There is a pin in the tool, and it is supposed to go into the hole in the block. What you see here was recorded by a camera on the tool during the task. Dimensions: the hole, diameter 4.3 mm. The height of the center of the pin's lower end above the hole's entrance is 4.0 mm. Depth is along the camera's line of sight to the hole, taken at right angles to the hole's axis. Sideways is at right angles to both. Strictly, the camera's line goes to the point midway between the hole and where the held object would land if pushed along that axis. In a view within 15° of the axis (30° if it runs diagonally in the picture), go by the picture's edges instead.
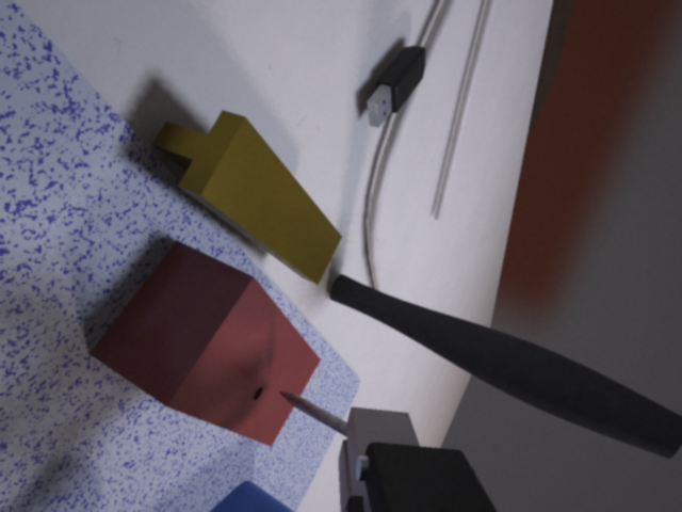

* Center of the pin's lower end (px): (279, 391)
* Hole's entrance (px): (258, 393)
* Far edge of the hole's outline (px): (260, 395)
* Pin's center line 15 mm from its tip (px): (321, 415)
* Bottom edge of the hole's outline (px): (254, 400)
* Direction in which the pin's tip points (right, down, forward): [-0.85, -0.33, 0.40]
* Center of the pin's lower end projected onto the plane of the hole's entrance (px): (268, 385)
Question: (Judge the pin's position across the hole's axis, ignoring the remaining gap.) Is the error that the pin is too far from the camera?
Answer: Yes
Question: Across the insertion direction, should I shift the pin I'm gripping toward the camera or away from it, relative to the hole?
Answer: I should shift it toward the camera.
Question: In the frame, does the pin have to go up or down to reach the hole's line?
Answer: It has to go down in the frame.
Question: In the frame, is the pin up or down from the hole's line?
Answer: It's up from the line in the frame.
